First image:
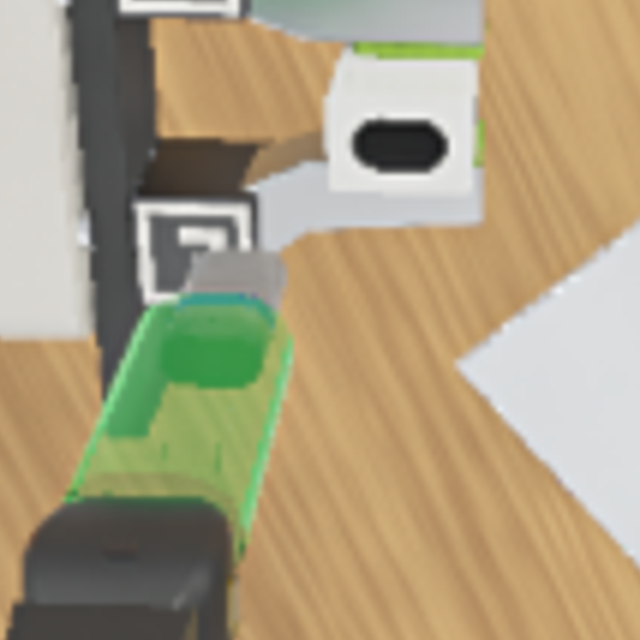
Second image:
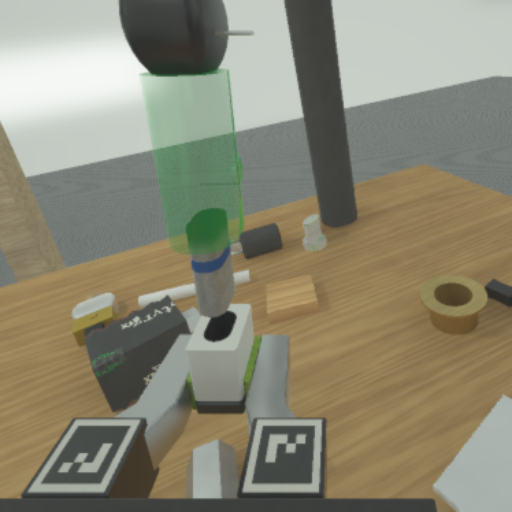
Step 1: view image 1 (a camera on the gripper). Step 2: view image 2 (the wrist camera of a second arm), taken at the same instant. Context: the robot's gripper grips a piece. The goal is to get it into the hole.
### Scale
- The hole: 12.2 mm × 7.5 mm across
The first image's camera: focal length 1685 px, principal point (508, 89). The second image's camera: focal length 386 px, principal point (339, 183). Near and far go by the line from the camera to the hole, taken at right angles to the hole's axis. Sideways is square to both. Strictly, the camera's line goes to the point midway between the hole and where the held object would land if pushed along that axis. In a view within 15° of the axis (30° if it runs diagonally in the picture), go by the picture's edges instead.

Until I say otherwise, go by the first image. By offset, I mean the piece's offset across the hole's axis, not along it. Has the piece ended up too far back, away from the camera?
Yes
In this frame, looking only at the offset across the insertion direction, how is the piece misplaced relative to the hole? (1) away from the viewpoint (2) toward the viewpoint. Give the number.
1
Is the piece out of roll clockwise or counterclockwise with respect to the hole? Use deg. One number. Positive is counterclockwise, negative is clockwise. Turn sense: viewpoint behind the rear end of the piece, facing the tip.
0
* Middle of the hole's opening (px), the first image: (399, 145)
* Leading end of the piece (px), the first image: (240, 270)
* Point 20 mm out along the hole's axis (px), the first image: (384, 220)
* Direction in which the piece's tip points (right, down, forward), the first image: [0.02, -0.39, 0.92]
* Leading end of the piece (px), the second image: (217, 301)
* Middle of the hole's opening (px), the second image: (220, 325)
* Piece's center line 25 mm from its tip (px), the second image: (203, 193)
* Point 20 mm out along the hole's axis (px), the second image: (211, 262)
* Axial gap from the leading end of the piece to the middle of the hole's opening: 21.0 mm
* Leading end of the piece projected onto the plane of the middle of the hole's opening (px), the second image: (228, 374)
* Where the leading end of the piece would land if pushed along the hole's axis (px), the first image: (269, 189)
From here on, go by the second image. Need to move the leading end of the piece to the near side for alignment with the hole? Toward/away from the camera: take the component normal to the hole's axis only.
No
